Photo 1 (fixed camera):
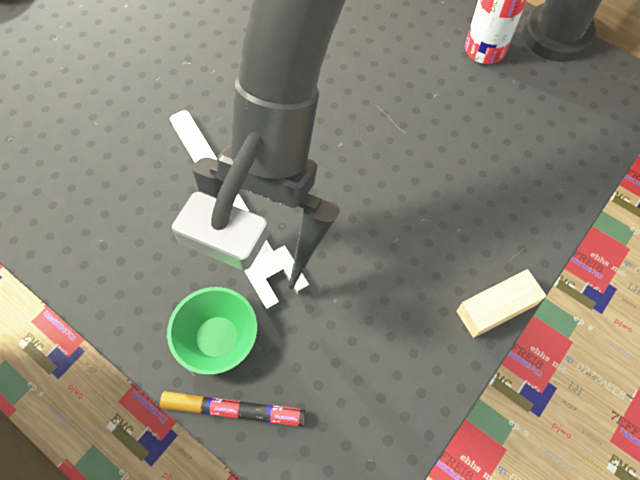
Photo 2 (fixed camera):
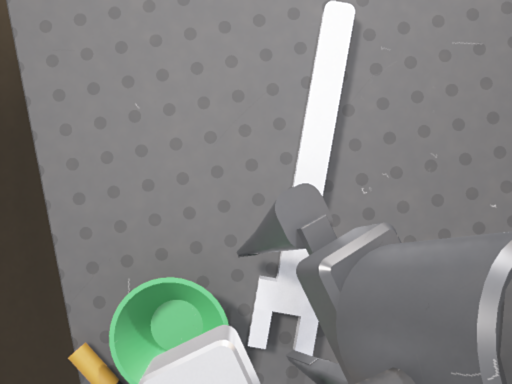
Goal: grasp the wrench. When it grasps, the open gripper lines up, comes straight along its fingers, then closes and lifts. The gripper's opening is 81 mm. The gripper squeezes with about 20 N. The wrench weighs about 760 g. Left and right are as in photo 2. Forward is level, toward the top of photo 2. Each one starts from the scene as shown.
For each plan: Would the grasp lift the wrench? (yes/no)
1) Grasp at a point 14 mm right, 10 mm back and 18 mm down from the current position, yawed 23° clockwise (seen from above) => no
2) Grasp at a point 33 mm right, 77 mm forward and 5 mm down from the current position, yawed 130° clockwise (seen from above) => no
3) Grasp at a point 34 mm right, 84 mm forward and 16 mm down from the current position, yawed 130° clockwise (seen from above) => yes
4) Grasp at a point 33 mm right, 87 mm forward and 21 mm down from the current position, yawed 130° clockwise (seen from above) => yes
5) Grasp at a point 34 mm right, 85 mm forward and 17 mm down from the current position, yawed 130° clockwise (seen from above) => yes
